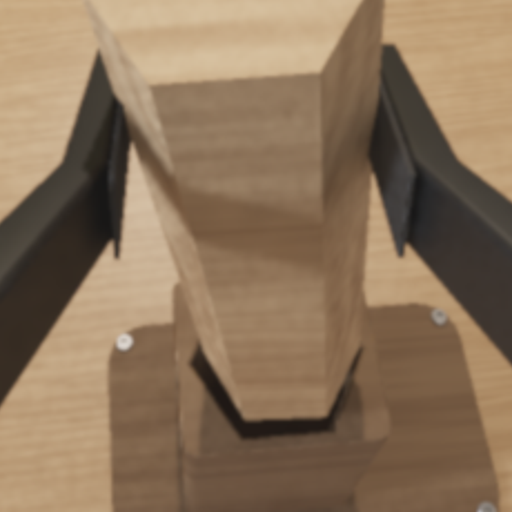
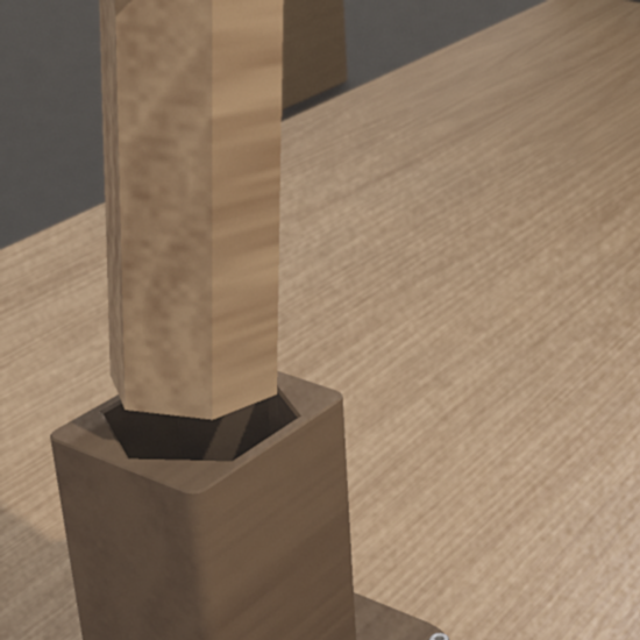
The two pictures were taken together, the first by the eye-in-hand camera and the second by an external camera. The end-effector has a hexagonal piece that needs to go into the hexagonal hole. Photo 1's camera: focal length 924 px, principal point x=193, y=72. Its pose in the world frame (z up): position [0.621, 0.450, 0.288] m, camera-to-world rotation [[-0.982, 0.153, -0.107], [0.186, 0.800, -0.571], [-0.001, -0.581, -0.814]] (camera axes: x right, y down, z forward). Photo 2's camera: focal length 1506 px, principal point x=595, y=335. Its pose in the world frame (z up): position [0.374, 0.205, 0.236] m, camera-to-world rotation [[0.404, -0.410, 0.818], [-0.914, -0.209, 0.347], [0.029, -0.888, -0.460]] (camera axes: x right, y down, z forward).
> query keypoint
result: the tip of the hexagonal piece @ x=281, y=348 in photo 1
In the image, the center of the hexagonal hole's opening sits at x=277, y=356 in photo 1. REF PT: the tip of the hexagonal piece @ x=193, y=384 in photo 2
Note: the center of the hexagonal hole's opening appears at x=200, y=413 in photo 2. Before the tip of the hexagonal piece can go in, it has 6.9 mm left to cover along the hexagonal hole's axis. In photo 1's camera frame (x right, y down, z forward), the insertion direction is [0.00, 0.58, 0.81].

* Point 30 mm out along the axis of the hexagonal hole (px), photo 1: x=287, y=307
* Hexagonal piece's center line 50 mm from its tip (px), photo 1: x=269, y=257
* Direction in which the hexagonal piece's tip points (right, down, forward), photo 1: [0.12, 0.57, 0.81]
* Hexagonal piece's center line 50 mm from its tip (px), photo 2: x=191, y=147
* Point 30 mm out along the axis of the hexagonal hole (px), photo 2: x=186, y=282
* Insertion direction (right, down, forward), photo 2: [-0.03, 0.89, 0.46]
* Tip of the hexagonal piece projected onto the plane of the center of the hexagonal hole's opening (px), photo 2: x=196, y=413
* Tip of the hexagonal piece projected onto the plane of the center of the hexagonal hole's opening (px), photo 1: x=279, y=358
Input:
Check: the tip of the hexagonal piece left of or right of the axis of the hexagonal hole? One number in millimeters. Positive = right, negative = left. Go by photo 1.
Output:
1
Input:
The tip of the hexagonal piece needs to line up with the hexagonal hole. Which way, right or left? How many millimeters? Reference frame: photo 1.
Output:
Left, 1 mm
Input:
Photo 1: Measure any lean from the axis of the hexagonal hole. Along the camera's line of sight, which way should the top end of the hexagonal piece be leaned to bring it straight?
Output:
Away from the camera
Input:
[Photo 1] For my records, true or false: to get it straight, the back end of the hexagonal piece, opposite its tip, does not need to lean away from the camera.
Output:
False
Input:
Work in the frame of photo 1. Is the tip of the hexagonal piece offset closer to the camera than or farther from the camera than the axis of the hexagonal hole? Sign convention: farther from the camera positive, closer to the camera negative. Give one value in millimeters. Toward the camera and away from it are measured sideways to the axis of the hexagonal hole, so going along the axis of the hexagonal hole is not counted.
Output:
-1
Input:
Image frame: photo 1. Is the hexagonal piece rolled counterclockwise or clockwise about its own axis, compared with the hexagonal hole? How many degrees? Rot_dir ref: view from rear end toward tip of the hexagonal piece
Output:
Clockwise, 5°
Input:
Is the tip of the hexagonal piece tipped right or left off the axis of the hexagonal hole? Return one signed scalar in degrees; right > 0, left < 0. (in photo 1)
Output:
7
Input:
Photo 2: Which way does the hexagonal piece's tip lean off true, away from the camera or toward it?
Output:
Toward
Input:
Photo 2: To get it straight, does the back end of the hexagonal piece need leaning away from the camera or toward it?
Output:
Toward the camera
